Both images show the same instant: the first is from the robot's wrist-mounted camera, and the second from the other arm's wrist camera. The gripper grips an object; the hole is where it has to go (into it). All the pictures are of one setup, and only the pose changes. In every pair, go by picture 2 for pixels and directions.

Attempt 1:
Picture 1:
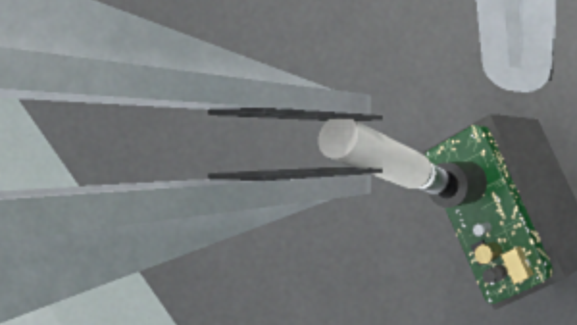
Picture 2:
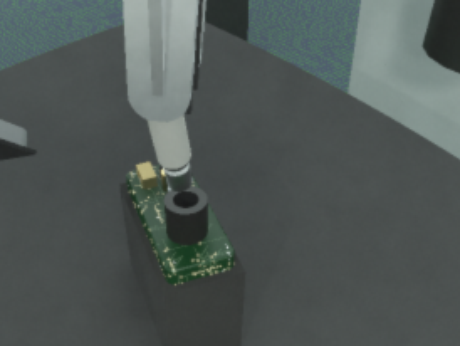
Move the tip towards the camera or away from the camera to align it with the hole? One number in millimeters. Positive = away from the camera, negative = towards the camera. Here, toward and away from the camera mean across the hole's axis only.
2

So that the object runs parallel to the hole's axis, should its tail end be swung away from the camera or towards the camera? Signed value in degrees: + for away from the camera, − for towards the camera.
14

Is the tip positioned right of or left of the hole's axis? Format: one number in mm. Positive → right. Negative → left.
-2

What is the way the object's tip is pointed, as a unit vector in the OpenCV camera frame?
[0.11, 0.44, 0.89]

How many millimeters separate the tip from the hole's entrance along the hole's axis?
9 mm

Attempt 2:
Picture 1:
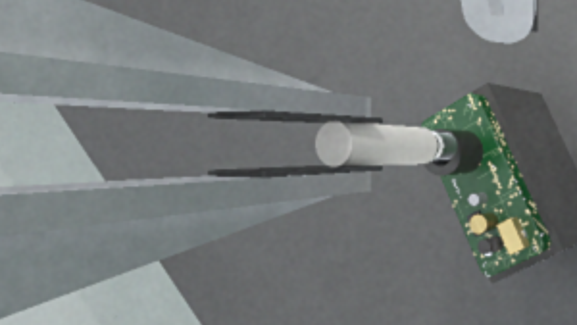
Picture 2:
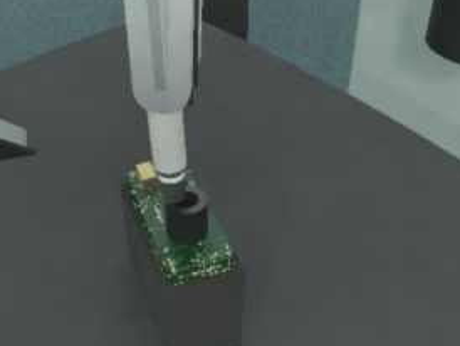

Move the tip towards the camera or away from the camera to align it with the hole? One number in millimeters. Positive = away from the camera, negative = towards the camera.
1

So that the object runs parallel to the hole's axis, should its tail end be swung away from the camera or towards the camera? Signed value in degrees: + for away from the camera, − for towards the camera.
1

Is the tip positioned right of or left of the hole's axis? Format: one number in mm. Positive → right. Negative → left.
-4

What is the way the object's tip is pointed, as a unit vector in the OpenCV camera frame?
[0.05, 0.64, 0.77]

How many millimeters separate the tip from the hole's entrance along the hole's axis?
3 mm

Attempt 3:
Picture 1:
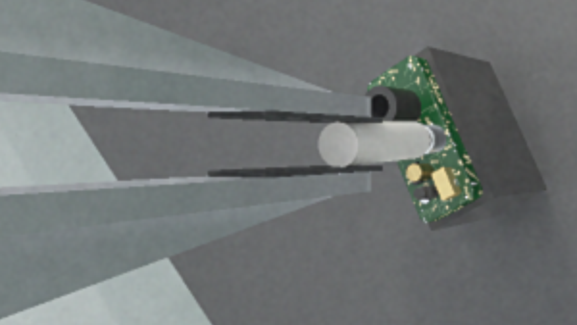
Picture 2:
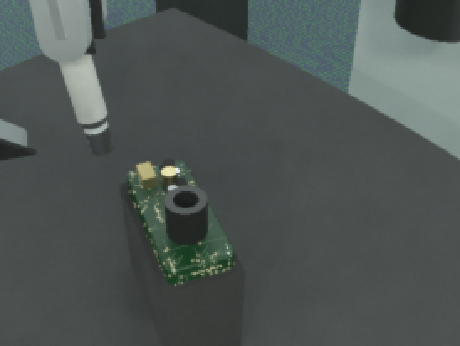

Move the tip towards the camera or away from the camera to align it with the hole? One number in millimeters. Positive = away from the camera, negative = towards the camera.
-19

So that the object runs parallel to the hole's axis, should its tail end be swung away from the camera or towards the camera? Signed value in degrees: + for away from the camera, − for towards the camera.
-4

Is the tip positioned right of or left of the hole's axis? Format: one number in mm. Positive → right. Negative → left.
-27

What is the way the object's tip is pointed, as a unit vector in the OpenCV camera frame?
[0.16, 0.68, 0.71]

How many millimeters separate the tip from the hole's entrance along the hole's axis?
11 mm
